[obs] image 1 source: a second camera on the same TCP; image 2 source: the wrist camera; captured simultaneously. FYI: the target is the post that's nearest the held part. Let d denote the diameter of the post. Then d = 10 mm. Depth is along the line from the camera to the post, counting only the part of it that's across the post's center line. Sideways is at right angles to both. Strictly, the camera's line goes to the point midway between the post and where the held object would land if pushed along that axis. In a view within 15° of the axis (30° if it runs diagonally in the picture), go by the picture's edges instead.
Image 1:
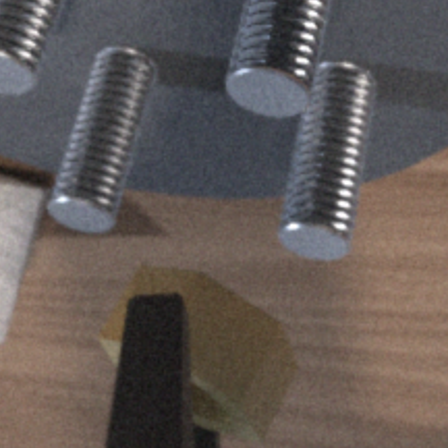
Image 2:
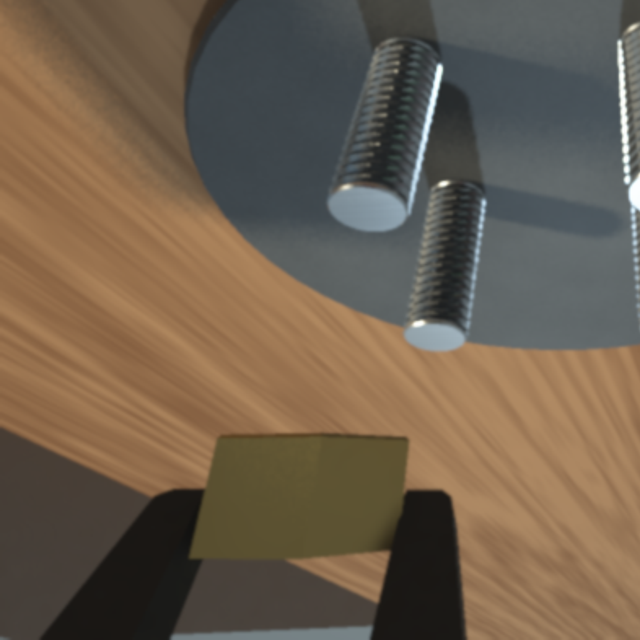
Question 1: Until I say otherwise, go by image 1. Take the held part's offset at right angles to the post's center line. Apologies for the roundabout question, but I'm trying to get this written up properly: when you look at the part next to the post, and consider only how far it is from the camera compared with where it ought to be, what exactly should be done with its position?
Move it closer to the camera

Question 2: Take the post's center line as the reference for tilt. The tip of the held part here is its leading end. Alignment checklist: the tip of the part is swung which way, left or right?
right

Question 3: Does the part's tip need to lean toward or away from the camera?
It needs to lean away from the camera.
